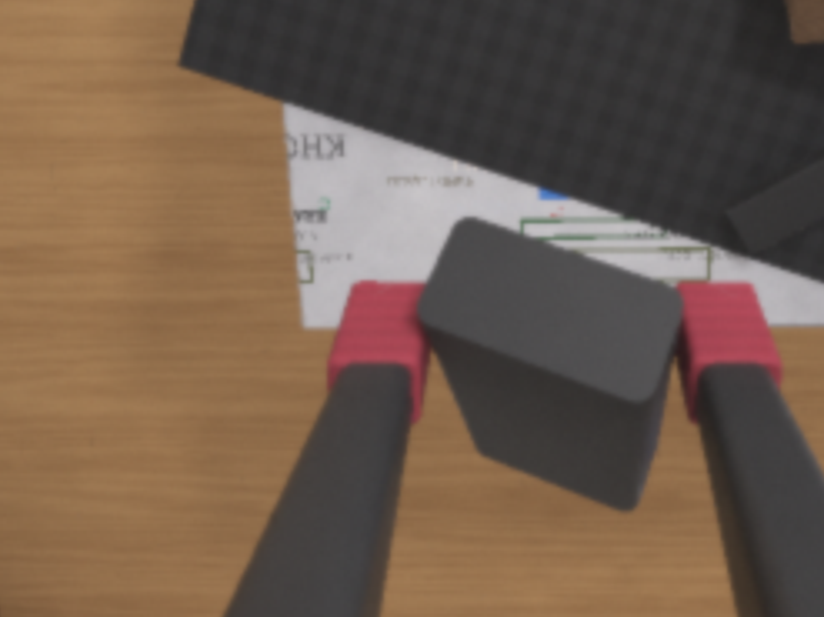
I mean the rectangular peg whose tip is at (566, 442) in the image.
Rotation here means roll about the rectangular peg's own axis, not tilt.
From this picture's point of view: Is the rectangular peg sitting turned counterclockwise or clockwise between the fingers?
Clockwise
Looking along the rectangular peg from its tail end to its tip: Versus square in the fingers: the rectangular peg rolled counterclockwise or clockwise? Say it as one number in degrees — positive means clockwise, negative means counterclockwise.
+22
